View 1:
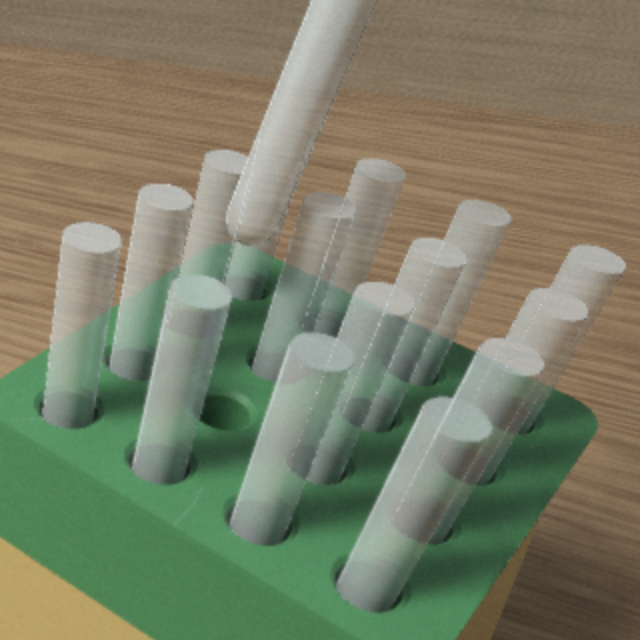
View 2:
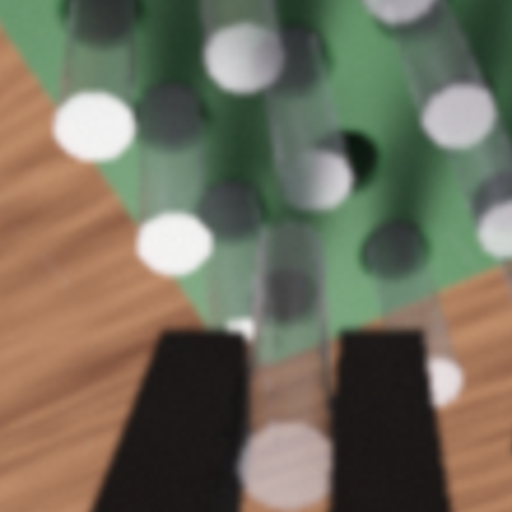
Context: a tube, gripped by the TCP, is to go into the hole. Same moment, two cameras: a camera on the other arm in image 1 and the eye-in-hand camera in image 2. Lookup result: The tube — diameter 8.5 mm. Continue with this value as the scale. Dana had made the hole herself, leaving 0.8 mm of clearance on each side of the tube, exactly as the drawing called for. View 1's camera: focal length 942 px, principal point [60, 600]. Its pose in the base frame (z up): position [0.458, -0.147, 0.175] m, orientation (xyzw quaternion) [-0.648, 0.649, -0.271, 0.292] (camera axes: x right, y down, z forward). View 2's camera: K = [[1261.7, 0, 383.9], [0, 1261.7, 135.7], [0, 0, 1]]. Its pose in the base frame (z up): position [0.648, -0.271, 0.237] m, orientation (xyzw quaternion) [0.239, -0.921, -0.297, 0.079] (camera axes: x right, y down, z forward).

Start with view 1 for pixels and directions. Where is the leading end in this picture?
[242, 243]
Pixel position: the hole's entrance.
[223, 408]
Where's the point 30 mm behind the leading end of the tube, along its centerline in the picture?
[330, 34]
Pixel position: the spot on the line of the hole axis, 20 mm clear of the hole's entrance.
[253, 304]
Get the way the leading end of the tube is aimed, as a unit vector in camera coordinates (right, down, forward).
[-0.30, 0.76, 0.57]
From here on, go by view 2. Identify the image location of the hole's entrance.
[346, 161]
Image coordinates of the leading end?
[290, 243]
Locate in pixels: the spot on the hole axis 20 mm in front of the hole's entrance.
[365, 242]
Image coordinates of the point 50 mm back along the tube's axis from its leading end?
[288, 441]
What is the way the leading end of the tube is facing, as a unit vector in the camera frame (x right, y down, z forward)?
[-0.07, -0.28, 0.96]
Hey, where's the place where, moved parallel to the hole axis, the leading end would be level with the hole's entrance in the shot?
[274, 144]
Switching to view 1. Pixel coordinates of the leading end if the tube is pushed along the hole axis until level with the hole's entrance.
[209, 369]
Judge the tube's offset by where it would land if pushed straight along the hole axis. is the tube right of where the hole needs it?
no
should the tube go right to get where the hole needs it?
yes
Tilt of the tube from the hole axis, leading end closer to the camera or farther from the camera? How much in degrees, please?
Closer, 14.5°
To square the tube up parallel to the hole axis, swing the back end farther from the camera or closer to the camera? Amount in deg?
Closer, 14.5°
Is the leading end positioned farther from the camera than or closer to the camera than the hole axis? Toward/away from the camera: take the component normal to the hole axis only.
Farther
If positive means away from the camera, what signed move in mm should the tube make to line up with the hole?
-10.3 mm
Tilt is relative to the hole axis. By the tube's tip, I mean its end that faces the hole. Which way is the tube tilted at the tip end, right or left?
Left
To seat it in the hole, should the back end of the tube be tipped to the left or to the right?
left
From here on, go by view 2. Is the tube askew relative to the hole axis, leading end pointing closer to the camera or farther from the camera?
Farther
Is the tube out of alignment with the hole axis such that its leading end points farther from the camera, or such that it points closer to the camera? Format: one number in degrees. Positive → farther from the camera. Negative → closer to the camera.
16.4
